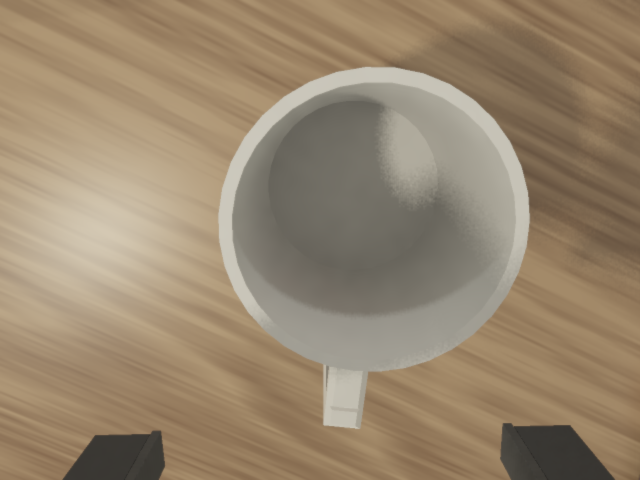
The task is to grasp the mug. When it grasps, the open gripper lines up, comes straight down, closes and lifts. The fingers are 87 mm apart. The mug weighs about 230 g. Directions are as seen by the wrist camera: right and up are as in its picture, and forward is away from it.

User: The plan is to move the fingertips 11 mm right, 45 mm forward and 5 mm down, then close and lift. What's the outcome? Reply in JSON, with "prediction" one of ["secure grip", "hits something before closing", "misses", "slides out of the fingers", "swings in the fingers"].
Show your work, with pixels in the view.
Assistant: Open fingertips: (236, 405) and (483, 400)
Their height above the table: 62 mm
Way in: clear.
The fingers overlap it by 17 mm from their tips.
Width at the pads: 11 mm
Once gripped, the pads press on it head-on.
Weight: about 230 g
Center of mass: (356, 216), 61 mm horizontally from the middle of where it's gripped
The pads can hold that.
Answer: {"prediction": "secure grip"}
